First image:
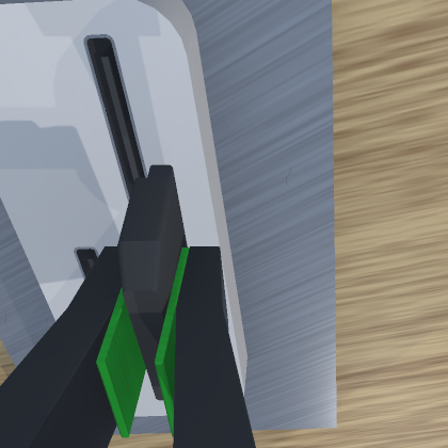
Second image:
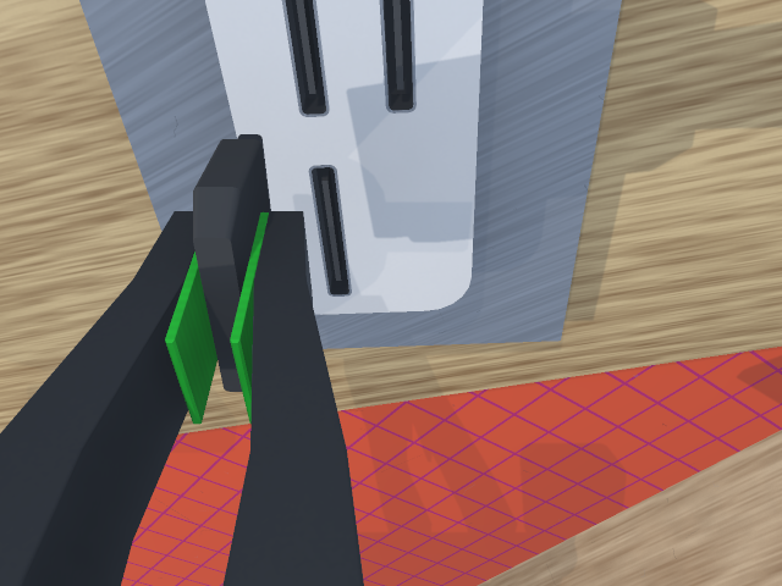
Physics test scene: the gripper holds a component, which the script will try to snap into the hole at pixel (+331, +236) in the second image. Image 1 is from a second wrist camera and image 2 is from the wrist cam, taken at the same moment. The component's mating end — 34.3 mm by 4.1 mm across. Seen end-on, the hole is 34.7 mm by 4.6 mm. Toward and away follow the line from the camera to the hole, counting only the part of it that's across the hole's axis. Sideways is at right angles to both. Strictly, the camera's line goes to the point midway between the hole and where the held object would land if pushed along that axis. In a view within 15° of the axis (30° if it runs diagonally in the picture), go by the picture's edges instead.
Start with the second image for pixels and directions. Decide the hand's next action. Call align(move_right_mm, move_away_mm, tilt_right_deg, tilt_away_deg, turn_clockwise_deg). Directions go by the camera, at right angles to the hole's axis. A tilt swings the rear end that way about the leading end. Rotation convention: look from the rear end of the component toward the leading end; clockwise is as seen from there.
align(14.1, 12.8, 3, 6, -3)
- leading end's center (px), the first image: (175, 237)
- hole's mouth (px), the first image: (121, 128)
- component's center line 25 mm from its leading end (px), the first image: (159, 332)
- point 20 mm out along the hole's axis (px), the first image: (97, 178)
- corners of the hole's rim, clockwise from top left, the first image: (85, 38), (110, 37), (151, 202), (131, 203)
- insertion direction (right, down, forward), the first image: [0.00, -0.68, 0.73]
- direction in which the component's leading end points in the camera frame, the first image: [-0.02, -0.75, 0.66]
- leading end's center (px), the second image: (261, 221)
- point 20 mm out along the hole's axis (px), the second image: (325, 299)
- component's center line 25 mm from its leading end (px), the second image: (232, 304)
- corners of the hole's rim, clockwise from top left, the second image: (311, 168), (333, 167), (349, 294), (330, 294)
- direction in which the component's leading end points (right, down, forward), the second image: [0.02, -0.60, 0.80]
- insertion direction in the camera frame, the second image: [0.00, -0.68, 0.73]
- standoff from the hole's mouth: 16 mm
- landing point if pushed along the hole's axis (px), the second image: (272, 175)
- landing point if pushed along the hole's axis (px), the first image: (186, 195)
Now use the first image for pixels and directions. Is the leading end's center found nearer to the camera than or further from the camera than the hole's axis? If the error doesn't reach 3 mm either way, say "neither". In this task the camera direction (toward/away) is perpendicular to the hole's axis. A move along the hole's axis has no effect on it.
further
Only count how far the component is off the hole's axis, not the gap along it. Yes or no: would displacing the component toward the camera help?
Yes
